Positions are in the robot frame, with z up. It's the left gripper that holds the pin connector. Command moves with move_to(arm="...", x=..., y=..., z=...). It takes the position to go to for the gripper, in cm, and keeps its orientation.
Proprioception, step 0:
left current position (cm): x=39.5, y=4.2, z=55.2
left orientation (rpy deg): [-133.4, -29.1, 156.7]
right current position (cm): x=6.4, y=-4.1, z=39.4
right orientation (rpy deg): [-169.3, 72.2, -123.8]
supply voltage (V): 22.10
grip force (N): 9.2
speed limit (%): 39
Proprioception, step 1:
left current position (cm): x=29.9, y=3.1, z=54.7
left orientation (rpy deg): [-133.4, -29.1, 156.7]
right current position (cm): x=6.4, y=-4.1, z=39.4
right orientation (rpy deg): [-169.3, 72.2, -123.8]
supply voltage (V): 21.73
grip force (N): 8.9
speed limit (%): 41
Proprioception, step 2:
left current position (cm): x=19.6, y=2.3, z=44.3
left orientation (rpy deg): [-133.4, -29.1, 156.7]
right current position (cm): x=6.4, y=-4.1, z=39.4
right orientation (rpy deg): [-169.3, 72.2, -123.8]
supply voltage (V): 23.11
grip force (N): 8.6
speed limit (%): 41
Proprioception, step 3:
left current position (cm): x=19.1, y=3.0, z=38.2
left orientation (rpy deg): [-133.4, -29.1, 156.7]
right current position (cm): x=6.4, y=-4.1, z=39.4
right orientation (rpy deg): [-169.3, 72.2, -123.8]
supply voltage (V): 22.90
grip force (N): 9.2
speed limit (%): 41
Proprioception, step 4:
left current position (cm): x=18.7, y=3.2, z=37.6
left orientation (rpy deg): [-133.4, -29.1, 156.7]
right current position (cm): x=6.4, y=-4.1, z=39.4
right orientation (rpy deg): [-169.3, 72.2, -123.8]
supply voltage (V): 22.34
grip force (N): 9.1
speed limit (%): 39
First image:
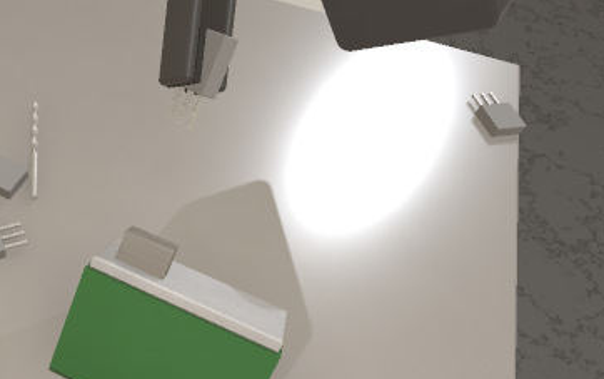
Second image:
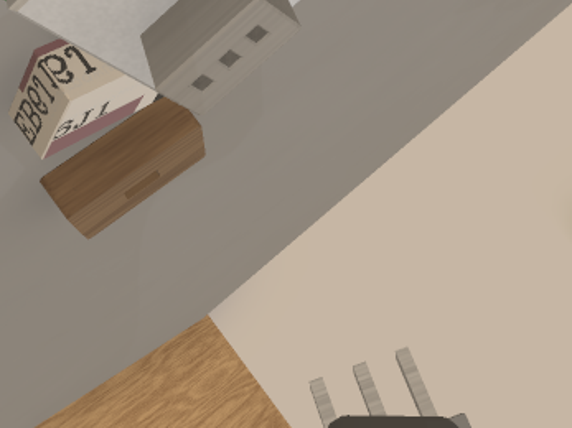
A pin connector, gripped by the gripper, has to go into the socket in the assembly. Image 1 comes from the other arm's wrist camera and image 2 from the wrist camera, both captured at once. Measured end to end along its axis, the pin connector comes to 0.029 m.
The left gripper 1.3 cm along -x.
move_to(arm="left", x=17.4, y=3.2, z=37.6)
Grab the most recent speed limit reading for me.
39%
